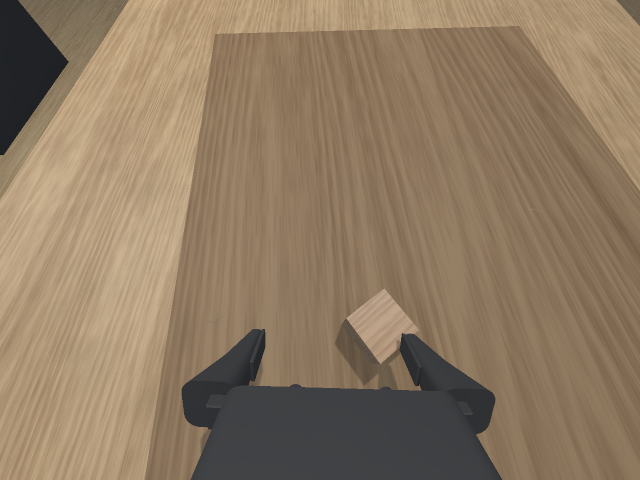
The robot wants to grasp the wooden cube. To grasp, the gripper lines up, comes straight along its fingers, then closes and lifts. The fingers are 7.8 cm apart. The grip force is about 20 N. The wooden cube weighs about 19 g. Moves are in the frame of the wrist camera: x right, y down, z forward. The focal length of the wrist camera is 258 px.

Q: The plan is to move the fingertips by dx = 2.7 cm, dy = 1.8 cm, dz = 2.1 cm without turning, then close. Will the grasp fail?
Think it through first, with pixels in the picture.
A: Open fingertips: (313, 353) and (432, 357)
Their height above the table: 0.9 cm
Way in: clear.
The fingers overlap it by 1.4 cm from their tips.
They meet a corner or a slope.
That's too steep for friction to hold.
Answer: Yes
